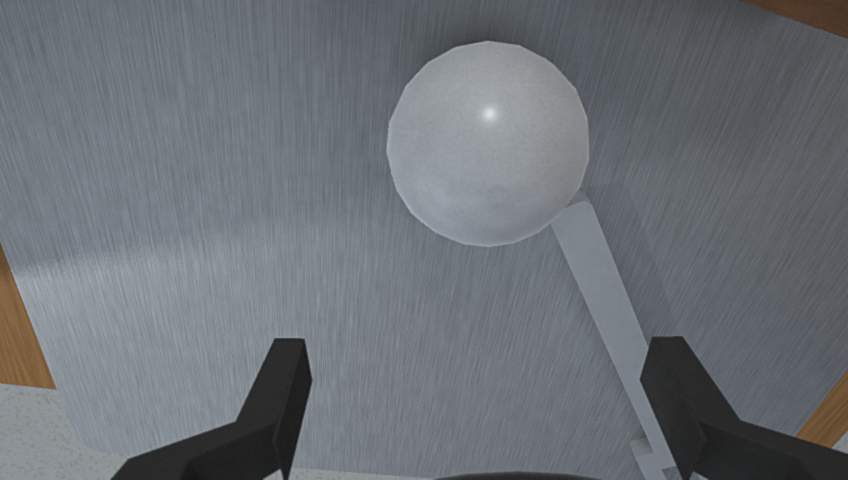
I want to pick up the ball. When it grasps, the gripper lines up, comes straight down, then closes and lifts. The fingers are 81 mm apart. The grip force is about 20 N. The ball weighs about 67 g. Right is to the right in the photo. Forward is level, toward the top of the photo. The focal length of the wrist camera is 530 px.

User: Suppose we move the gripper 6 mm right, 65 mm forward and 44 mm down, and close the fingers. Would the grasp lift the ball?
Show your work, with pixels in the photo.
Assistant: Open fingertips: (337, 40) and (670, 35)
Their height above the table: 45 mm
Way in: clear.
Between the pads: nothing. They close 2 mm to the side of it.
Answer: No.

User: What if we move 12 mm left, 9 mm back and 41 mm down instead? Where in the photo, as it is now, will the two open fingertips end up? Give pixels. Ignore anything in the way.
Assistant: (298, 283) and (555, 281)

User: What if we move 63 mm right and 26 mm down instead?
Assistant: (549, 294) and (839, 292)

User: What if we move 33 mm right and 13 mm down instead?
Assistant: (443, 325) and (755, 324)

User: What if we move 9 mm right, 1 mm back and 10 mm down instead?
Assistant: (349, 336) and (665, 334)

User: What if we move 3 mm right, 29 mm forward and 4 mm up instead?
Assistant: (301, 271) and (696, 268)

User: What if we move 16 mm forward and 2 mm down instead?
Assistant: (302, 303) and (658, 301)

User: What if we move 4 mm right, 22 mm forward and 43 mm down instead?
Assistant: (342, 196) and (625, 194)
